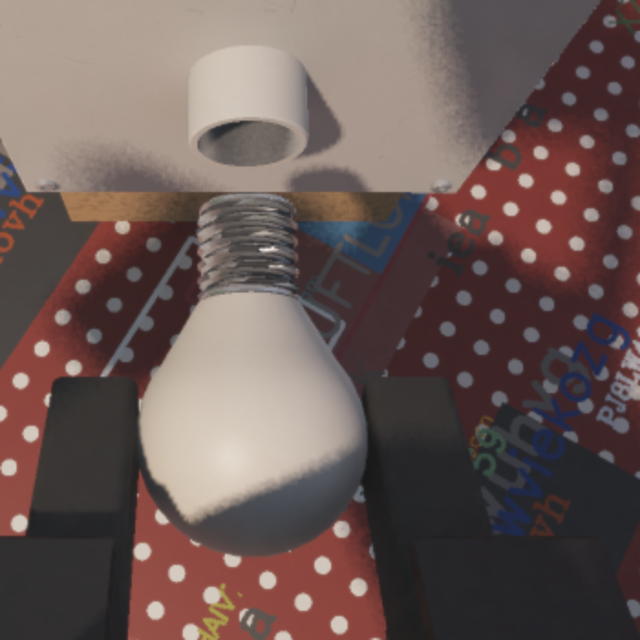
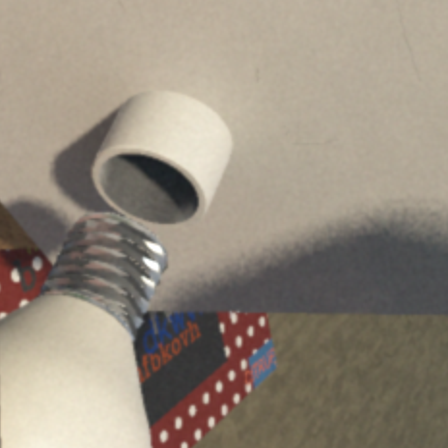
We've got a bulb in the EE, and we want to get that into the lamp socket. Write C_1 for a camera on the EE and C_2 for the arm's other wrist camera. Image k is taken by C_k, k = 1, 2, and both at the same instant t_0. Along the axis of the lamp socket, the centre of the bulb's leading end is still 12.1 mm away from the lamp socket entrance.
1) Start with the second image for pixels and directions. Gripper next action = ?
It's lined up and straight, so push it straight in.
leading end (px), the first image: [247, 209]
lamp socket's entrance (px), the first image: [248, 144]
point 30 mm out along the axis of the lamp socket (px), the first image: [251, 311]
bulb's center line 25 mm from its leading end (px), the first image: [249, 354]
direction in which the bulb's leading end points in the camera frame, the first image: [0.00, -0.96, 0.28]
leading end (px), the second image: [120, 243]
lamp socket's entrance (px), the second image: [147, 189]
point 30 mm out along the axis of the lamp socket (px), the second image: [79, 333]
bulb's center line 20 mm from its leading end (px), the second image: [73, 342]
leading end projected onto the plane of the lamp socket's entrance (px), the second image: [146, 188]
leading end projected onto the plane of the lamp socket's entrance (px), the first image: [246, 144]
